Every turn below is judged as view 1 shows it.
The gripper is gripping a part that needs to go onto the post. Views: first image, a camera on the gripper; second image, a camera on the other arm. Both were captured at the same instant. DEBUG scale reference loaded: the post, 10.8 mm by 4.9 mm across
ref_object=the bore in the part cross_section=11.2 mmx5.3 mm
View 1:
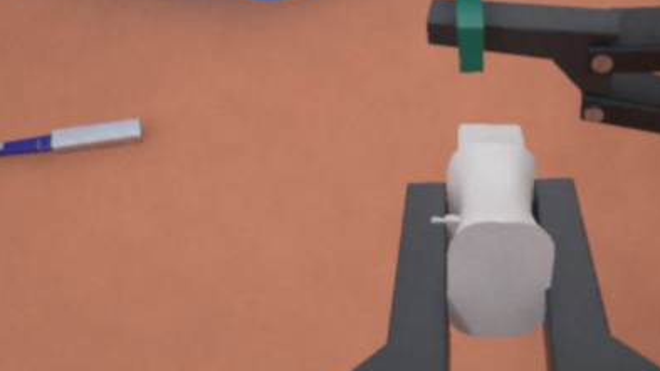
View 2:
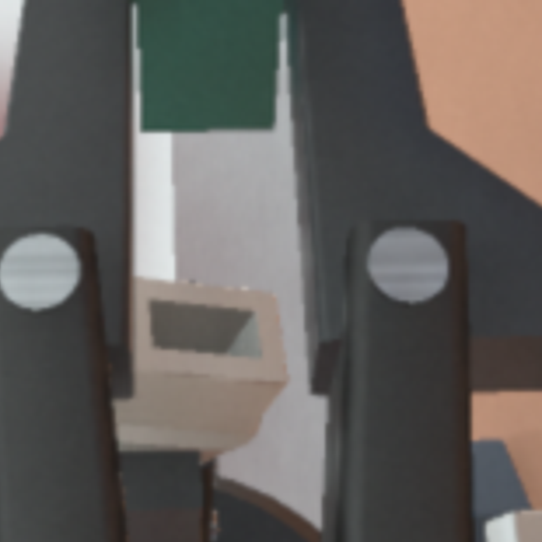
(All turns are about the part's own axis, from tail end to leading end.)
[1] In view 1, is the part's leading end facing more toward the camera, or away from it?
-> Away
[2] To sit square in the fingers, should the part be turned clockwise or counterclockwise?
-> Counterclockwise
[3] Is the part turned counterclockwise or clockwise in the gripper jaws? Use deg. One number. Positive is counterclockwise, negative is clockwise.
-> -4
